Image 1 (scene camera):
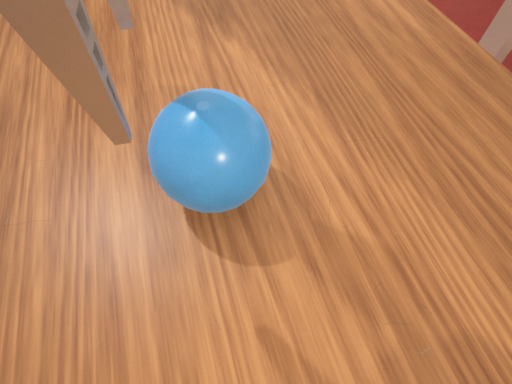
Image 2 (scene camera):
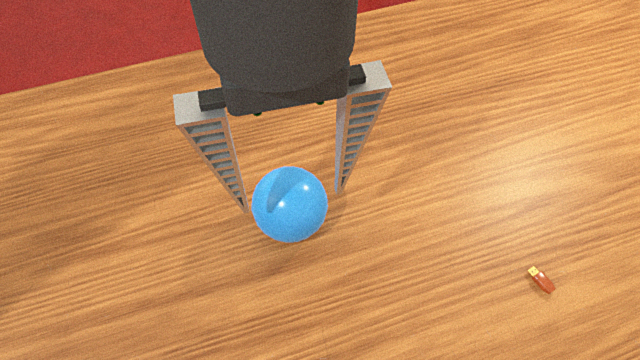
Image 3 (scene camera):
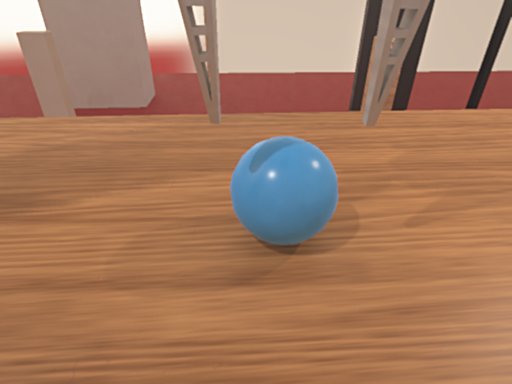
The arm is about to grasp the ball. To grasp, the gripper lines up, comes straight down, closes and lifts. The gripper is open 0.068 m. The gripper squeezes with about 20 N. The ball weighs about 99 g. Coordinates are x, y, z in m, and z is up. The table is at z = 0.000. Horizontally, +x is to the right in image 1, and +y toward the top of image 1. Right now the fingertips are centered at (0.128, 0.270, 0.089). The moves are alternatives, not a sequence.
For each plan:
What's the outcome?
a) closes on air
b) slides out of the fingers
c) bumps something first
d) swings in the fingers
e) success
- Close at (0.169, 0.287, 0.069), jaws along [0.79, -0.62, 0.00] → a
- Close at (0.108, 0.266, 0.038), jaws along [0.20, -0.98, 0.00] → a
